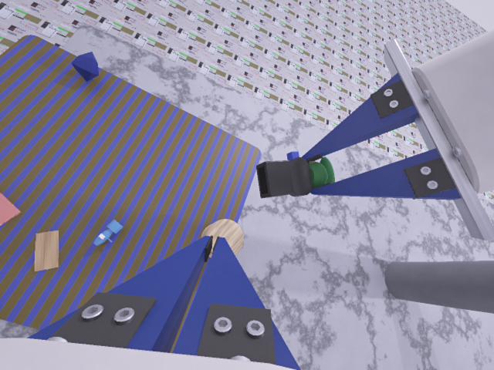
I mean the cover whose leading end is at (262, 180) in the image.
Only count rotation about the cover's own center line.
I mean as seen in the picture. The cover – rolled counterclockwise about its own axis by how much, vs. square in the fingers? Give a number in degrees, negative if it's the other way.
-12.0
